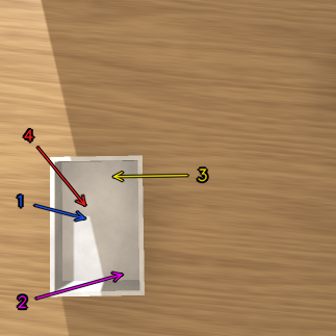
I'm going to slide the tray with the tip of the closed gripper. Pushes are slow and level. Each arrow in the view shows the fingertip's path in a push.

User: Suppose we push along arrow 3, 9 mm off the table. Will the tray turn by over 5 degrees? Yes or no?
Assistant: Yes
